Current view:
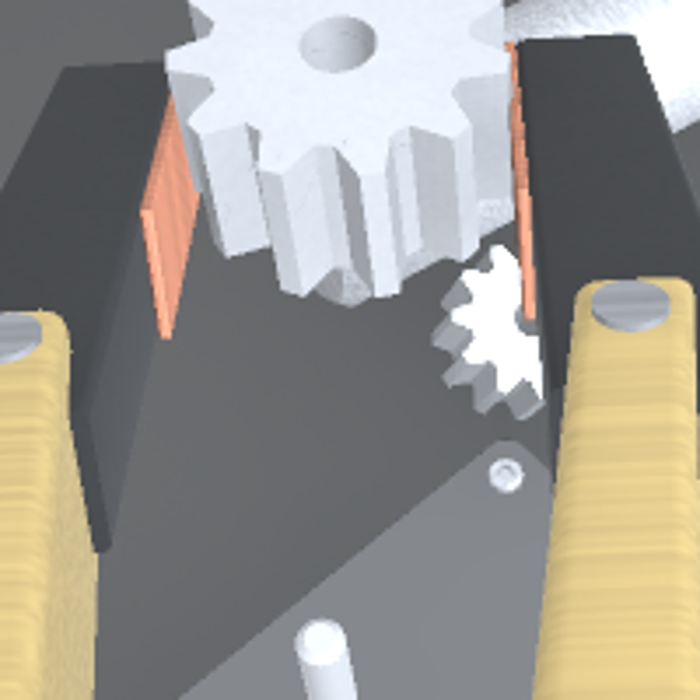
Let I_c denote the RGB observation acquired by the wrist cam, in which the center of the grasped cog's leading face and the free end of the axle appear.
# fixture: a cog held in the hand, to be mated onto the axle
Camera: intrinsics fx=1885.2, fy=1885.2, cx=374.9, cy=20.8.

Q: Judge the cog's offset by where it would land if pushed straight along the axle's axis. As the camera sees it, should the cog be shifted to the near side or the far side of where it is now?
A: the far side
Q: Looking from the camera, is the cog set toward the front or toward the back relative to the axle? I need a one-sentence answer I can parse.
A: It is set toward the front.
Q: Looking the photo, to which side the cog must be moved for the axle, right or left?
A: Left
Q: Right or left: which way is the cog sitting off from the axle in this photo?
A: right
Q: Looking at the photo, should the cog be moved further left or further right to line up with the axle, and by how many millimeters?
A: Further left, 11 mm
